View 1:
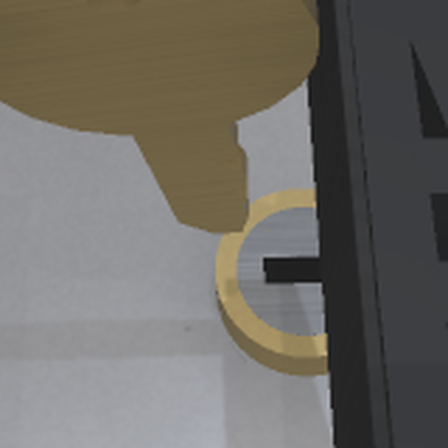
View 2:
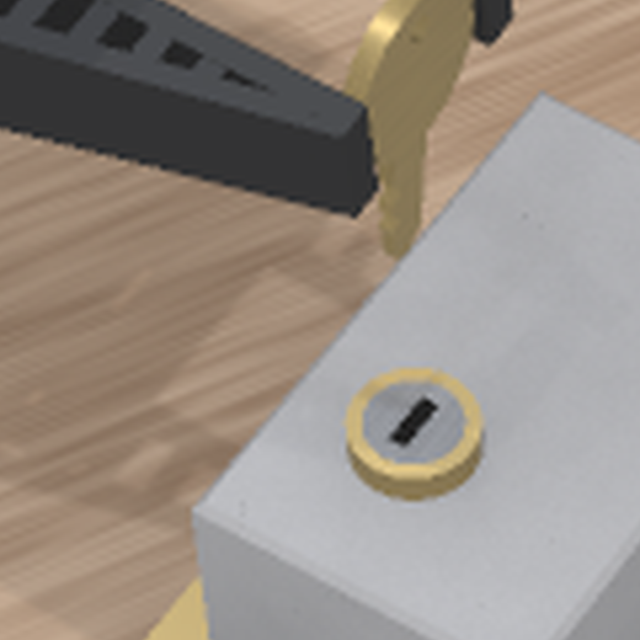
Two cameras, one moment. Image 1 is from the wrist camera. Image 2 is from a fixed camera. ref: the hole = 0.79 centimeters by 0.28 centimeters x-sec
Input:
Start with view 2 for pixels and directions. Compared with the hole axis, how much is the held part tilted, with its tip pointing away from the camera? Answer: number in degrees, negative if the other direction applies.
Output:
-8
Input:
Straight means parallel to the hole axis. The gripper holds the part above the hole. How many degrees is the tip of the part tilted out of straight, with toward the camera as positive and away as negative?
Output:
+8°
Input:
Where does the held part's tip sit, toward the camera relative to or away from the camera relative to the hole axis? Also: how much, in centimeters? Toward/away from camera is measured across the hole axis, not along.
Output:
Away, 0.9 cm
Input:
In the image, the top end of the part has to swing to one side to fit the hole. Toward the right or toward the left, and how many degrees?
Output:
Toward the left, 6°
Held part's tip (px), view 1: (228, 221)
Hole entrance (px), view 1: (304, 269)
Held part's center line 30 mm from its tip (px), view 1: (143, 38)
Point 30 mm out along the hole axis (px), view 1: (308, 120)
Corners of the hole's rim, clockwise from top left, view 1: (263, 257), (344, 255), (346, 282), (264, 284)
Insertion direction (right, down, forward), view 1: [0.07, 0.60, 0.79]
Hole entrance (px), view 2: (413, 422)
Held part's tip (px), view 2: (396, 252)
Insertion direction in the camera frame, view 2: [-0.05, 0.52, 0.85]
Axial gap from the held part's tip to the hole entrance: 2.4 cm
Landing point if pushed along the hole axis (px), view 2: (405, 365)
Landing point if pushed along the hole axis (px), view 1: (235, 330)
